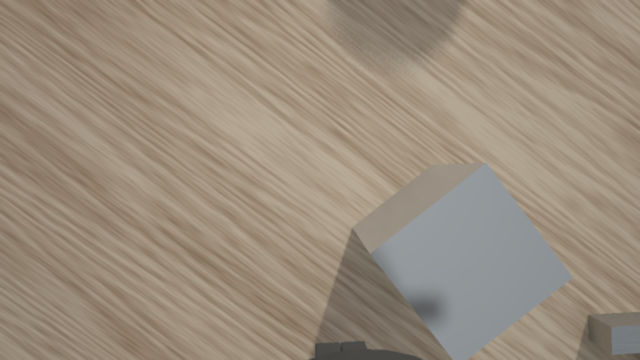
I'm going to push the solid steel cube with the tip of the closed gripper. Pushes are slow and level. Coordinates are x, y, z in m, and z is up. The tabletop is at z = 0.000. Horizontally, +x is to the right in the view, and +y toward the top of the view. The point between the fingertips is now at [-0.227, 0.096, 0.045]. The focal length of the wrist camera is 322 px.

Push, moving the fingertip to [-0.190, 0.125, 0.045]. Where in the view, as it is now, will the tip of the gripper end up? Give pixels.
[429, 278]

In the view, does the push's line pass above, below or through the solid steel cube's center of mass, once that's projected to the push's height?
Through it

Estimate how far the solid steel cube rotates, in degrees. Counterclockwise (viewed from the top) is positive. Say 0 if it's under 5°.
0
